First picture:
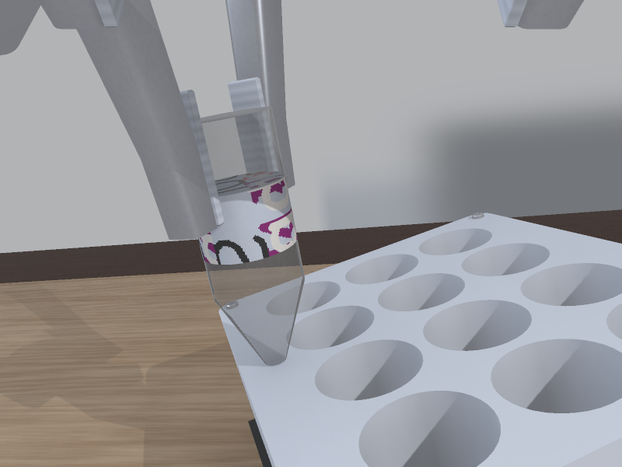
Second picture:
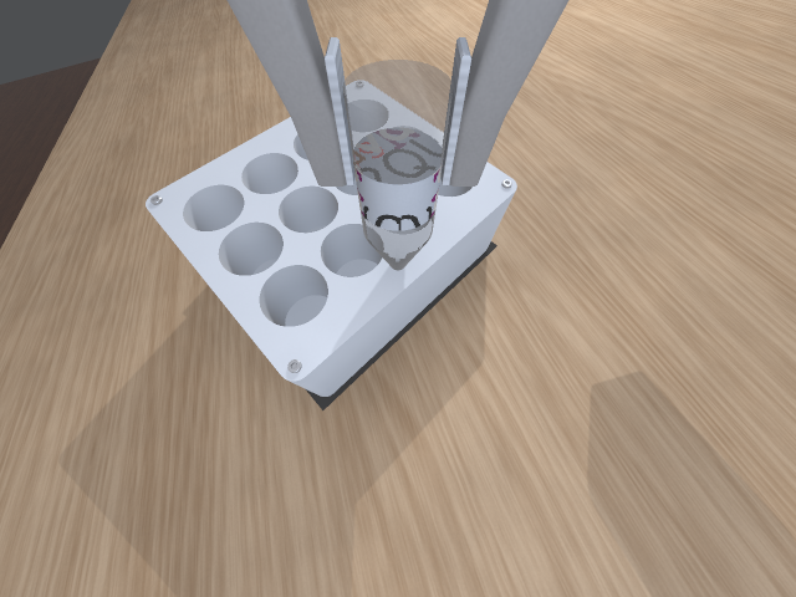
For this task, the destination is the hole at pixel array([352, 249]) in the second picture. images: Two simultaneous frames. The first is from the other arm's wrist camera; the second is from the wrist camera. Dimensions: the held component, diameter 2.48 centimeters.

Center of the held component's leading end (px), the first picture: [275, 359]
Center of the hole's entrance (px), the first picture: [329, 326]
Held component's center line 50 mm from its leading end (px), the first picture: [236, 185]
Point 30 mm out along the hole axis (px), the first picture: [302, 233]
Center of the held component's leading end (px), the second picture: [398, 264]
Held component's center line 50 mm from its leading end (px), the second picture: [398, 155]
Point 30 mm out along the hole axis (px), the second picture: [340, 200]
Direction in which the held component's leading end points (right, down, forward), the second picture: [0.00, 0.50, 0.87]
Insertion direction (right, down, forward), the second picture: [-0.01, 0.41, 0.91]
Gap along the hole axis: 0.5 mm
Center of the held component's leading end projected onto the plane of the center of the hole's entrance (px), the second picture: [397, 264]
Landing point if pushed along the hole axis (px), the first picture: [275, 361]

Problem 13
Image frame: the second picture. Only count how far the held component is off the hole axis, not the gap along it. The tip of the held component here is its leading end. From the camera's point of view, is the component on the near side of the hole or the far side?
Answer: The near side.

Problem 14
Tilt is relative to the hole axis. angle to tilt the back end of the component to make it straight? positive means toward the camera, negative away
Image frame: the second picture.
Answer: +6°

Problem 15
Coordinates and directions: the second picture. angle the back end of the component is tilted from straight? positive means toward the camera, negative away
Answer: -6°

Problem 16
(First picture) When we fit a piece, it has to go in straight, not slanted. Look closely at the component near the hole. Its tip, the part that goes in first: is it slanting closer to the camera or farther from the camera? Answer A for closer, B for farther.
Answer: B
